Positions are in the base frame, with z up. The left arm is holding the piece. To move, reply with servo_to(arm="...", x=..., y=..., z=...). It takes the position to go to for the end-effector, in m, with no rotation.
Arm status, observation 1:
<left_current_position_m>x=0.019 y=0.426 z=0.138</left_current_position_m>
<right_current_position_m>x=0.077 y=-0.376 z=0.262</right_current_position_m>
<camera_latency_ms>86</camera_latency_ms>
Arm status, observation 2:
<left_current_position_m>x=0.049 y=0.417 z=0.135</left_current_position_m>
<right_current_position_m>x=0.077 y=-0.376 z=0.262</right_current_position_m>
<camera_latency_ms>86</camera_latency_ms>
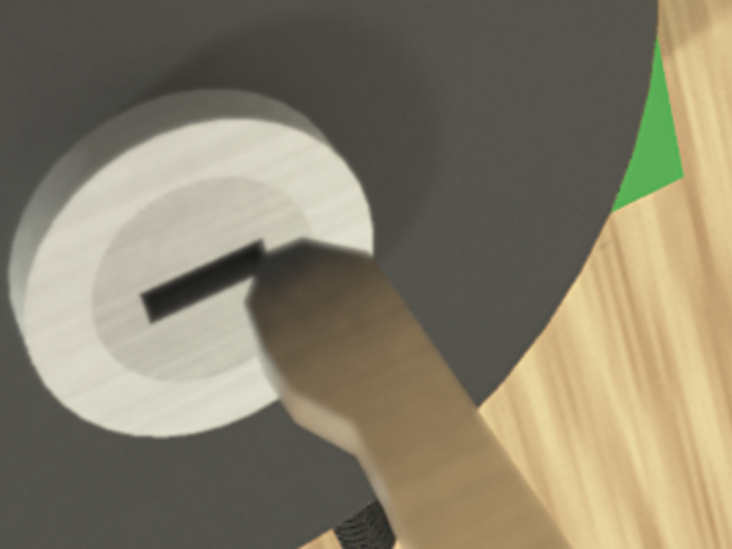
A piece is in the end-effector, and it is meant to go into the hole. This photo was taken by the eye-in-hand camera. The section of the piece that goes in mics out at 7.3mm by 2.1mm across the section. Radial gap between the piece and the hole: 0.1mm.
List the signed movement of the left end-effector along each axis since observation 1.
x=0.030 y=-0.009 z=-0.003
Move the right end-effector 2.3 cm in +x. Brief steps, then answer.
Now at x=0.077 y=-0.376 z=0.262
Move by x=0.023 y=0.000 z=0.000
x: 0.077 + 0.023 = 0.100
y: -0.376 + 0.000 = -0.376
z: 0.262 + 0.000 = 0.262
Answer: servo_to(arm="right", x=0.100, y=-0.376, z=0.262)
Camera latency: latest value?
86 ms
